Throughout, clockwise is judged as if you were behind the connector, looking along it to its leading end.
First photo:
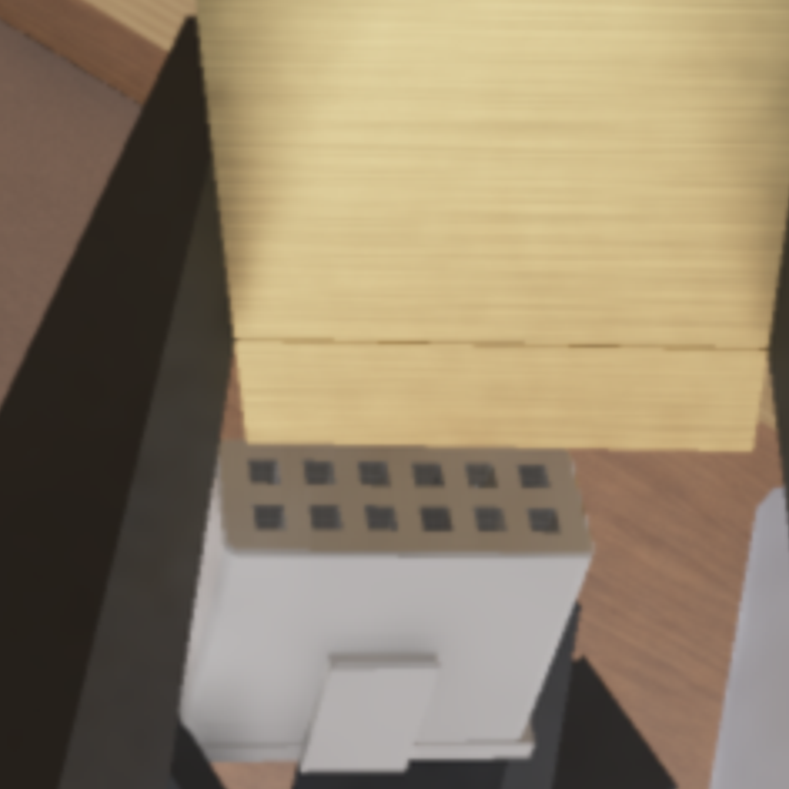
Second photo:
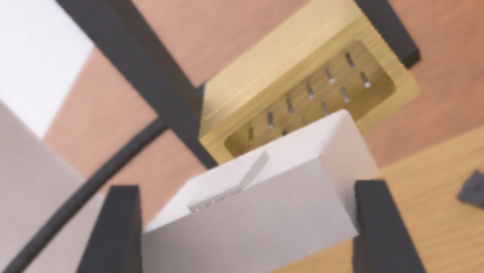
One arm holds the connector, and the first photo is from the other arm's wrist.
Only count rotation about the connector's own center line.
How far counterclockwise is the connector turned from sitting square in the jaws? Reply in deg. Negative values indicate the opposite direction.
+27.5
